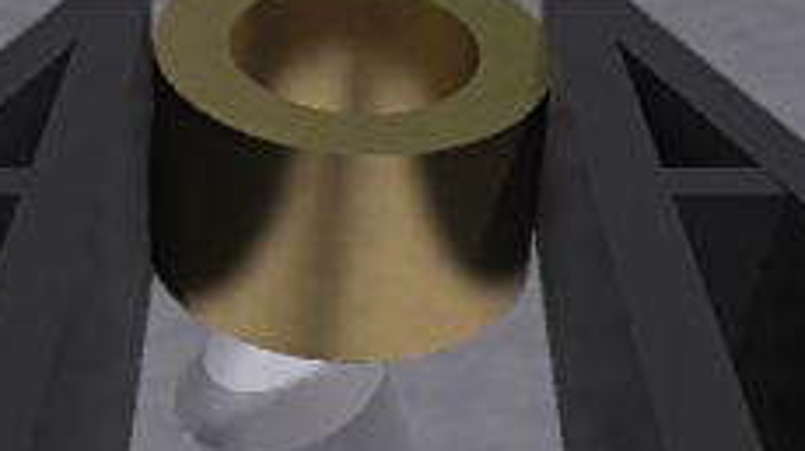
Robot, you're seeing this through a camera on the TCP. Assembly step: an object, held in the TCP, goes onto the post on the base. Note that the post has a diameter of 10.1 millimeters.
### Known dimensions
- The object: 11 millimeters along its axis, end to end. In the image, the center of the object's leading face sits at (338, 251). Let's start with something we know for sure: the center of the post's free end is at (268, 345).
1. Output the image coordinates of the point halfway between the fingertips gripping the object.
(346, 123)
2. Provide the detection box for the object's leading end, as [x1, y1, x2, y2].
[147, 147, 529, 366]
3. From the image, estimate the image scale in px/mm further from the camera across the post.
14.1
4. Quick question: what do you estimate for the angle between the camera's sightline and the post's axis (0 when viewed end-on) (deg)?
50°
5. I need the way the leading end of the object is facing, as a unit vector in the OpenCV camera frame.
[-0.07, 0.84, 0.53]
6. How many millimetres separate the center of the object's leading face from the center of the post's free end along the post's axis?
4.7 mm
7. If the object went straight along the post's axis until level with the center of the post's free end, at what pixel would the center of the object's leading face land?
(363, 329)
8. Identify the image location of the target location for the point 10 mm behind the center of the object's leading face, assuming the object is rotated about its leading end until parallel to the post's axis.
(281, 76)
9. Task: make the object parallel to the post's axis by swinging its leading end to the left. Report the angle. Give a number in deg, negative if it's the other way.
-18
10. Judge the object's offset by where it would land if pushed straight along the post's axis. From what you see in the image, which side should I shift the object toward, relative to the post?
The left
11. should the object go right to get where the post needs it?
no
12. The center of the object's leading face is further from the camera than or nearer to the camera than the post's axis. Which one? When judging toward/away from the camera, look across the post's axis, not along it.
Nearer
